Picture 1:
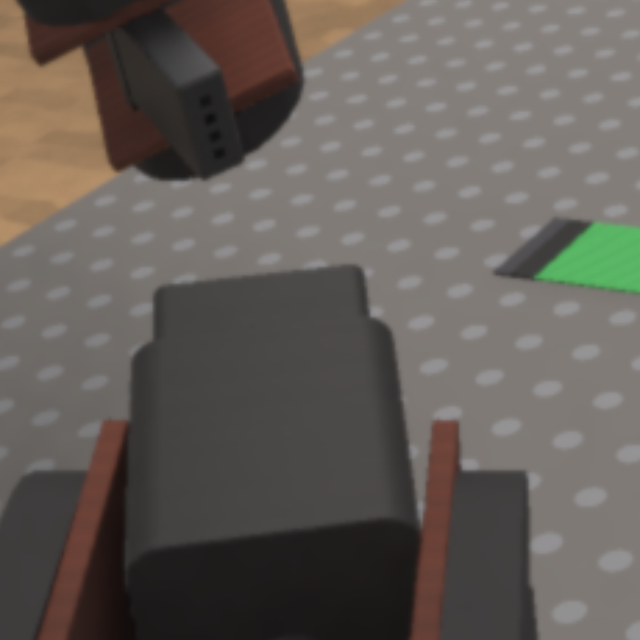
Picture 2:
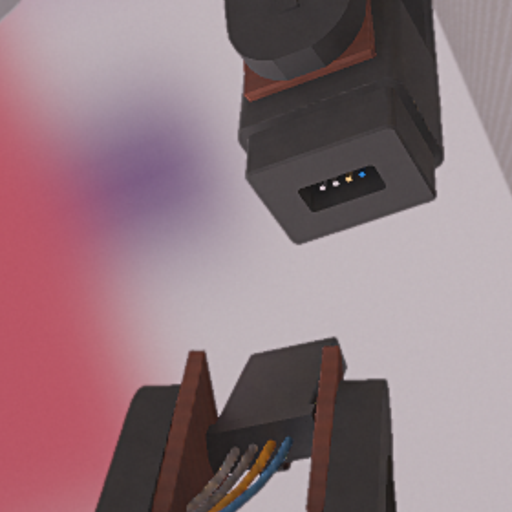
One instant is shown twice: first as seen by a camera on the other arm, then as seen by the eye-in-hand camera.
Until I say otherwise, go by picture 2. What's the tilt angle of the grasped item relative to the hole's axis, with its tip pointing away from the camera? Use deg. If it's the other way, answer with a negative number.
22
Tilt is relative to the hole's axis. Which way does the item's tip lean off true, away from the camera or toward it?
Away
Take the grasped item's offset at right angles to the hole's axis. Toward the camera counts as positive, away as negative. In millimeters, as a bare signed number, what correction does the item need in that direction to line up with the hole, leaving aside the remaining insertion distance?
-1.7
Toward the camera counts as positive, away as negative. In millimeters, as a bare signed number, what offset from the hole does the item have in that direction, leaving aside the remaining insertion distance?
1.7
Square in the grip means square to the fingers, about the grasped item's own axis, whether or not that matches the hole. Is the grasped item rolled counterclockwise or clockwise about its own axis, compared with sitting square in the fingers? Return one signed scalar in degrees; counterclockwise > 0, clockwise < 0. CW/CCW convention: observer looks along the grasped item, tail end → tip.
14
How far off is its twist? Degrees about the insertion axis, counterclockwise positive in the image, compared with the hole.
-5
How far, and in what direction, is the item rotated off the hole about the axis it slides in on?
5 degrees clockwise
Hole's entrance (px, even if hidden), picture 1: (273, 380)
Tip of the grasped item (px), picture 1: (212, 127)
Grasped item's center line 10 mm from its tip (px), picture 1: (166, 76)
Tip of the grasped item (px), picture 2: (298, 360)
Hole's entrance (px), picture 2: (342, 189)
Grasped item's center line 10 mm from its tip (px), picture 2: (279, 406)
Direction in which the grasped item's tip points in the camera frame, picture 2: [0.10, -0.33, 0.94]
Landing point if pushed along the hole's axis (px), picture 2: (306, 179)
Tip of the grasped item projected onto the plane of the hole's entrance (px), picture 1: (219, 351)
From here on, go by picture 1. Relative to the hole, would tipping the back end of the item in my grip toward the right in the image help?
Yes
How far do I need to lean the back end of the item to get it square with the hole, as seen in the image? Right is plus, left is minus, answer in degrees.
24°
